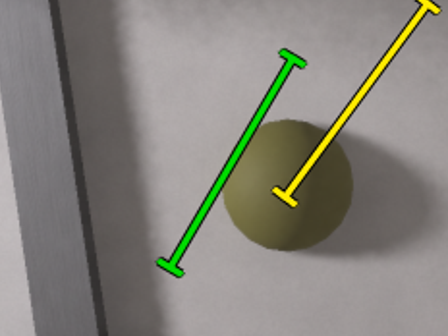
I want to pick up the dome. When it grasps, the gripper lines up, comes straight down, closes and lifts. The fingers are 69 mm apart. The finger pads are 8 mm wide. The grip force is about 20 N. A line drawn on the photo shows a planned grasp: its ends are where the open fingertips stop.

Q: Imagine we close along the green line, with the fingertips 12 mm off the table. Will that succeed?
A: No.
